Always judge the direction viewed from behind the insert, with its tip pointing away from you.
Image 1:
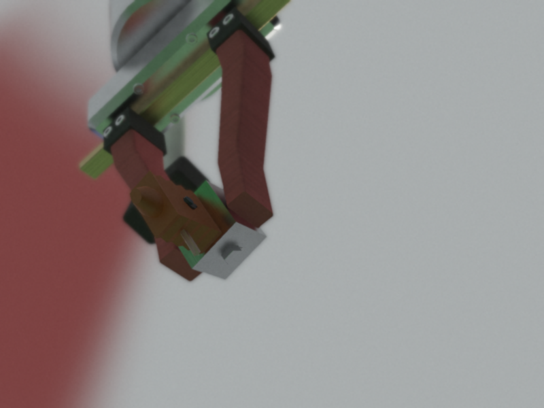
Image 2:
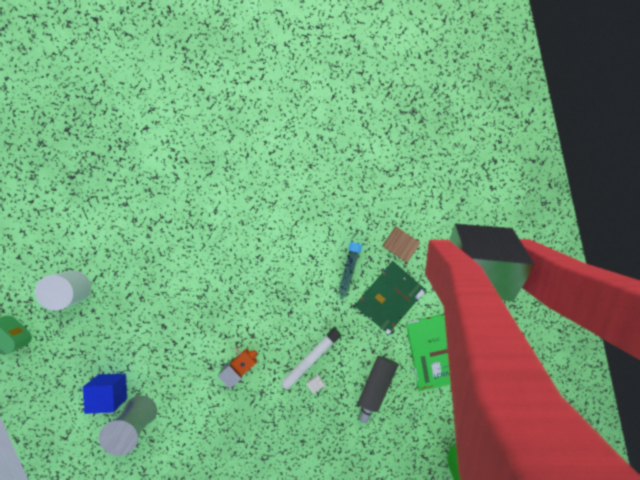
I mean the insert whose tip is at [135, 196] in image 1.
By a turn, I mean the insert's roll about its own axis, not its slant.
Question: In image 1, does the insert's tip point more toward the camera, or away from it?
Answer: Toward

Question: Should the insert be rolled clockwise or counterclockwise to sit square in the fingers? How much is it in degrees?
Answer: 9° counterclockwise

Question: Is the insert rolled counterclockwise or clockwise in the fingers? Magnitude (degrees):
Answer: 9° clockwise
